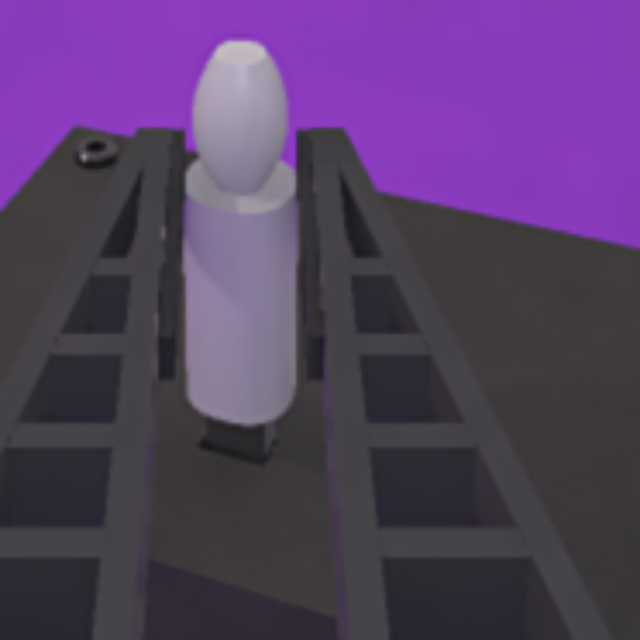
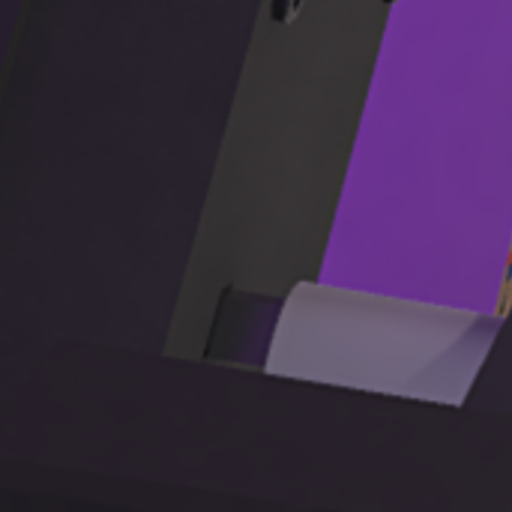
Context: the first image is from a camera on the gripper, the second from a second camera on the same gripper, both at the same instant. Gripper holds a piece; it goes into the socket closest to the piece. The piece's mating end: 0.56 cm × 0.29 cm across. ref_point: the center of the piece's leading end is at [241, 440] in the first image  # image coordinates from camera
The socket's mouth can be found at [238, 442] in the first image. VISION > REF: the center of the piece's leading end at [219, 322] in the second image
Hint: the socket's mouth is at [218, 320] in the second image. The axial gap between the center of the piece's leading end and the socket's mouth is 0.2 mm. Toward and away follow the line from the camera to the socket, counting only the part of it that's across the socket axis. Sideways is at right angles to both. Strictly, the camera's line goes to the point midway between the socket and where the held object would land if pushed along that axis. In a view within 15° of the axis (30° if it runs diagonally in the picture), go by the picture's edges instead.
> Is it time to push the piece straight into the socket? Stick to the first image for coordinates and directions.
Yes. It's lined up and straight, so slide it straight in.

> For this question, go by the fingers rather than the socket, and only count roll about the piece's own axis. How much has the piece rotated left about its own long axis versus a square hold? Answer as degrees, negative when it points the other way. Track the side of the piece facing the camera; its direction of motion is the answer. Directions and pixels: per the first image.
+21

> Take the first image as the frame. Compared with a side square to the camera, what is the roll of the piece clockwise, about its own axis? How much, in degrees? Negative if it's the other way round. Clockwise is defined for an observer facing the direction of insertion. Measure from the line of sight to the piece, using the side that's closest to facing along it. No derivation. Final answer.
+21
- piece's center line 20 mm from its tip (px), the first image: [240, 258]
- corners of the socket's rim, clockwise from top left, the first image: [213, 419], [277, 437], [264, 465], [198, 446]
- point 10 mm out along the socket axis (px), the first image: [238, 353]
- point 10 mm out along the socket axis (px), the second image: [325, 338]
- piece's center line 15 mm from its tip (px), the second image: [379, 350]
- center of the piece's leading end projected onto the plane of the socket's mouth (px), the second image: [218, 322]
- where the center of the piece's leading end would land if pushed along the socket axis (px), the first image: [241, 441]
